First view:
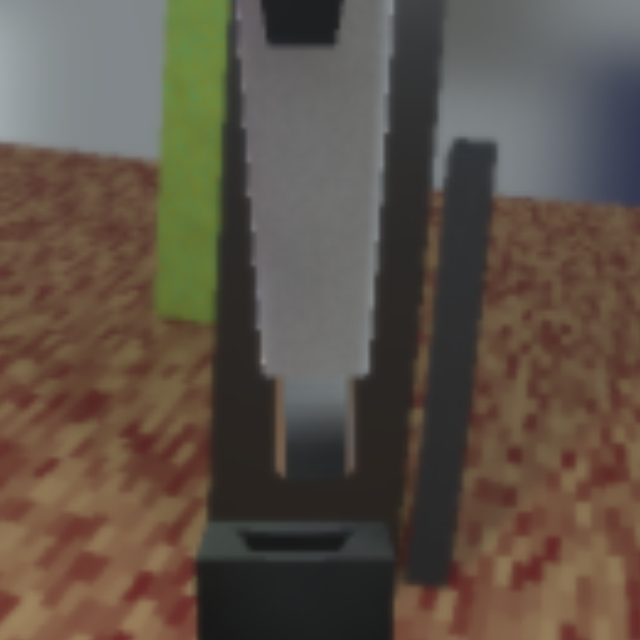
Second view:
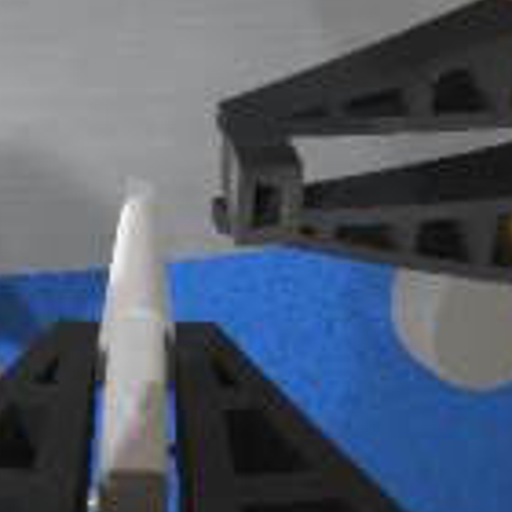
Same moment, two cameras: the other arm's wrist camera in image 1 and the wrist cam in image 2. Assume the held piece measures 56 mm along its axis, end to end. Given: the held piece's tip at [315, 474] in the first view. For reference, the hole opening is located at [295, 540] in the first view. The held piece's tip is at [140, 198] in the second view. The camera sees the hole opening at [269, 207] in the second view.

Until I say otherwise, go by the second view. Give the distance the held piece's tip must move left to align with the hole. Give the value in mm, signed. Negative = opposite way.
-16
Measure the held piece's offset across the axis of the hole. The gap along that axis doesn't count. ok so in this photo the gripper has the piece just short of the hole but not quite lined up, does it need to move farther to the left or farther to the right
farther to the right
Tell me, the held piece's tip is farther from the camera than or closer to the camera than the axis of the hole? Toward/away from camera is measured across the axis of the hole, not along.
Closer
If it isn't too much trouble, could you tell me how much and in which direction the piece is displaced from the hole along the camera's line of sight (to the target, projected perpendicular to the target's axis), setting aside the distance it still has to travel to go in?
4 mm toward the camera
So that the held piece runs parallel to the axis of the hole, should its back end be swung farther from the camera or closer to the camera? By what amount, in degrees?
0 deg
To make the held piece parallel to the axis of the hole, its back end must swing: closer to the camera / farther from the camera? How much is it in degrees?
0 deg
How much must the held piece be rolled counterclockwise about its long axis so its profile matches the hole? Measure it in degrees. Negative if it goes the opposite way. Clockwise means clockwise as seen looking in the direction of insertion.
0
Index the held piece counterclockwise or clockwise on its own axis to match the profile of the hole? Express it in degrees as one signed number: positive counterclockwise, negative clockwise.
0
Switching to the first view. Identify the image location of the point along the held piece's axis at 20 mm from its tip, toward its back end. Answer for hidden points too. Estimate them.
[315, 208]
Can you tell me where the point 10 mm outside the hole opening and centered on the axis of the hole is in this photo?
[295, 379]
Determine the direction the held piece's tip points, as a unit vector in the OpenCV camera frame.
[0.00, 0.99, -0.15]
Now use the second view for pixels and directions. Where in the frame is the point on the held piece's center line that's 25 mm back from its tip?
[137, 298]
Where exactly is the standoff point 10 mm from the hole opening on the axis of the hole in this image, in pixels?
[281, 242]
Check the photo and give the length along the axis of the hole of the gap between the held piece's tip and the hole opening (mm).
0
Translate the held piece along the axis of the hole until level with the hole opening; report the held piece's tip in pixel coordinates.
[140, 197]
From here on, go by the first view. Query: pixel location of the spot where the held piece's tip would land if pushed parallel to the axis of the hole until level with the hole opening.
[315, 480]
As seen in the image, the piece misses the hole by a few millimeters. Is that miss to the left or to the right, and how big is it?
To the right, 1 mm
